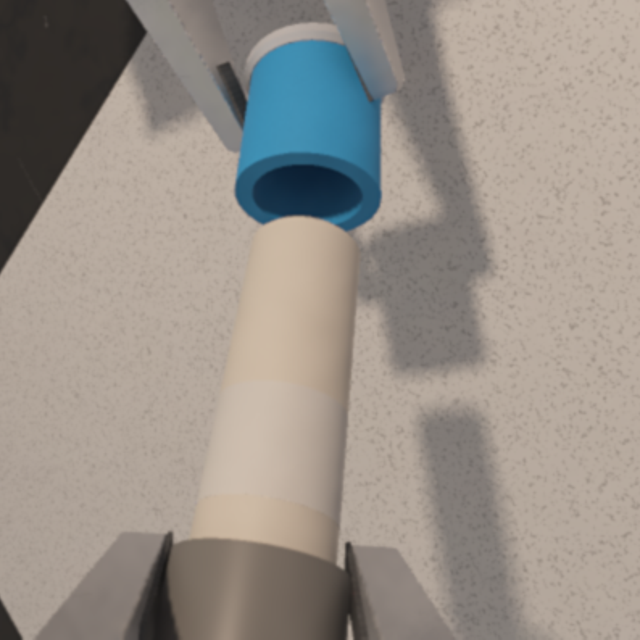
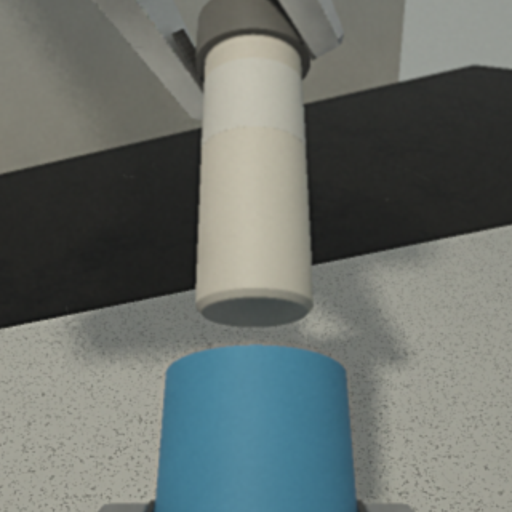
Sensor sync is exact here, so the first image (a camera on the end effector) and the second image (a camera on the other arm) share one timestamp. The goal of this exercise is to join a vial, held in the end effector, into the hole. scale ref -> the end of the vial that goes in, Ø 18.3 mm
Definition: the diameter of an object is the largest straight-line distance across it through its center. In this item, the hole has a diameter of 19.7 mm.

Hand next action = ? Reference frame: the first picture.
Tilt the vial's tail end 3° to the right and 5° away from the viewer, pivoting on its tip. Then guide it straight in.
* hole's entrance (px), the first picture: (307, 197)
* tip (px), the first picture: (306, 246)
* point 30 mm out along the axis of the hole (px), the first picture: (294, 362)
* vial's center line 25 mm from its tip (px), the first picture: (285, 388)
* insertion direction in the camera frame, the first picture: [0.08, -0.79, 0.61]
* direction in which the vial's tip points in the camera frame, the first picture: [0.14, -0.72, 0.68]
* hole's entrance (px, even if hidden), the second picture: (256, 377)
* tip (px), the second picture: (254, 313)
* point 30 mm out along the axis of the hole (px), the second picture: (256, 199)
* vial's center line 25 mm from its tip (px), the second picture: (253, 169)
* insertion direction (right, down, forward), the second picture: [0.00, 0.79, -0.61]
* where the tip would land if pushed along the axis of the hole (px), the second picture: (254, 378)
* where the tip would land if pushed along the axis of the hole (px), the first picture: (309, 198)
